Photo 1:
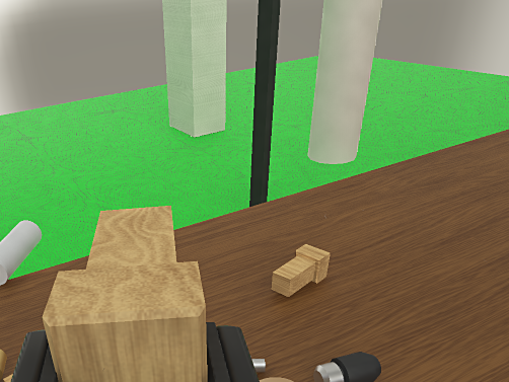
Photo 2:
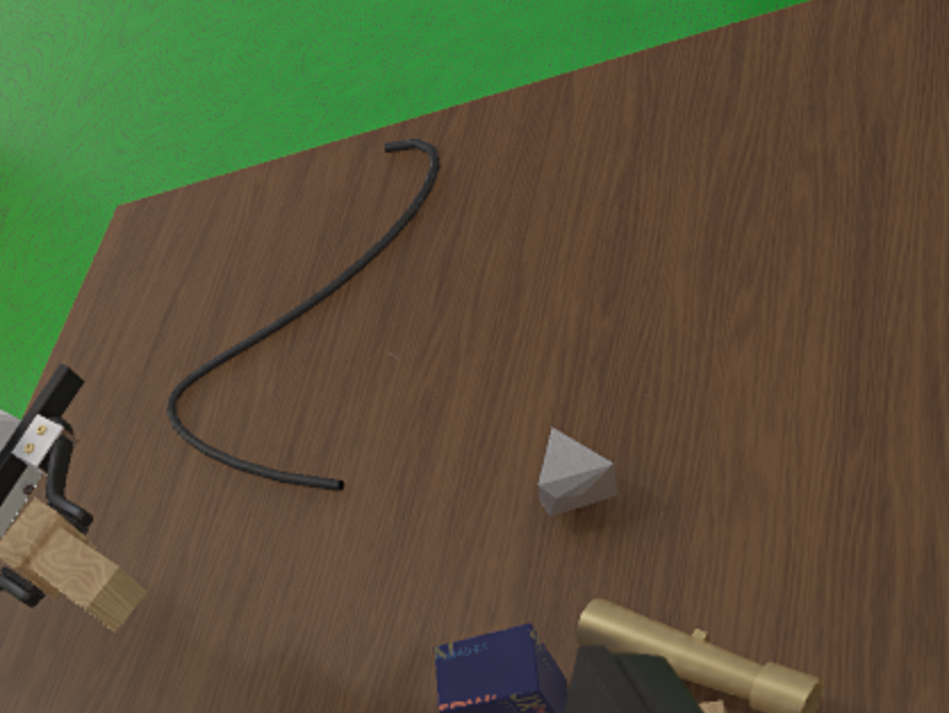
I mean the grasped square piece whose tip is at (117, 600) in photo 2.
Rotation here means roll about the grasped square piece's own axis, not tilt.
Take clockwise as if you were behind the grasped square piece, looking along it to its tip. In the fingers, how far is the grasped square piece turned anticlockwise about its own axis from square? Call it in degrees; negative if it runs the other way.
4
